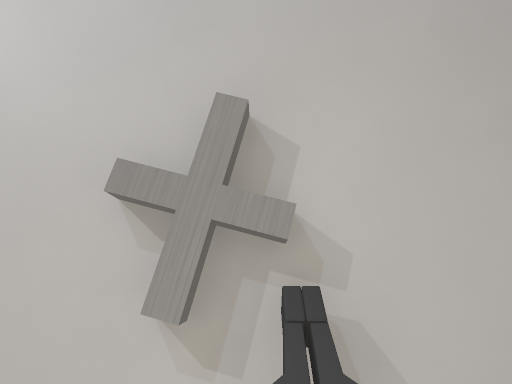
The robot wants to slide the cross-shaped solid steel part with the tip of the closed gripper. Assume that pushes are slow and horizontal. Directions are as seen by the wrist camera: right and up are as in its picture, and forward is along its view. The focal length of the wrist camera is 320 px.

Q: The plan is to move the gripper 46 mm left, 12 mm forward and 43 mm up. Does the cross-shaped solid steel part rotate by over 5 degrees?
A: No.

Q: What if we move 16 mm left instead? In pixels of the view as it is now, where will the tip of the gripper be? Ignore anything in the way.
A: (260, 299)

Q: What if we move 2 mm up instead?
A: (299, 294)

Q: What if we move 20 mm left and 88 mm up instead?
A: (249, 75)

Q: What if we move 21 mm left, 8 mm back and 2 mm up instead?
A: (246, 301)
